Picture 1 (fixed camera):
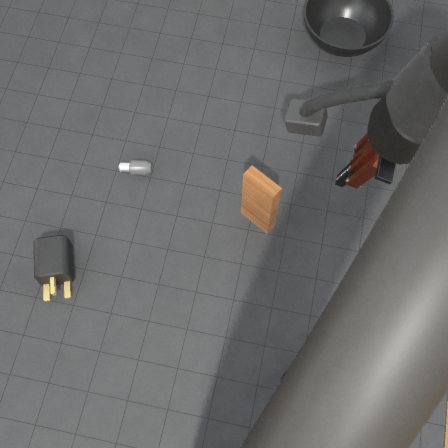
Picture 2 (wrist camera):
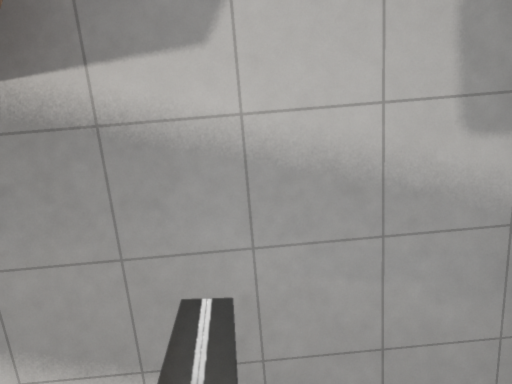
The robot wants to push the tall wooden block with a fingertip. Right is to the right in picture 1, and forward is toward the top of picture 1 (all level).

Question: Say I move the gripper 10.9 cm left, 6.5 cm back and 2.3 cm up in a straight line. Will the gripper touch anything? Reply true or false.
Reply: true
